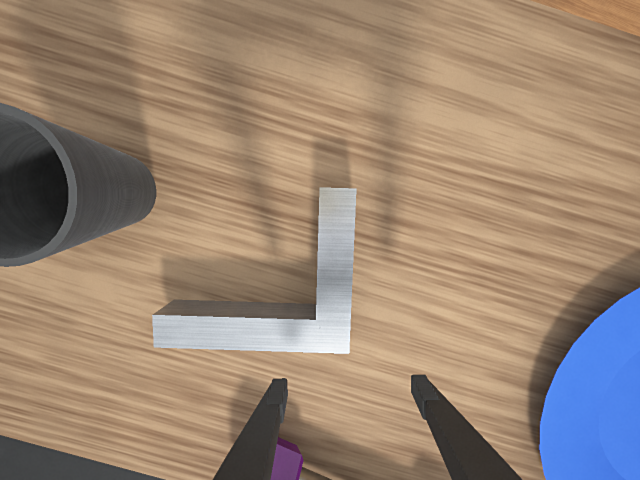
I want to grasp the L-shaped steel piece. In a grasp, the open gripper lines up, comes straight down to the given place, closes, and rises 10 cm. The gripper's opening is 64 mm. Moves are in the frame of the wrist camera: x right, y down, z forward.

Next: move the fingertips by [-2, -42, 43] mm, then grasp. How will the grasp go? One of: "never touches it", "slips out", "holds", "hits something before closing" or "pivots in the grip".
holds
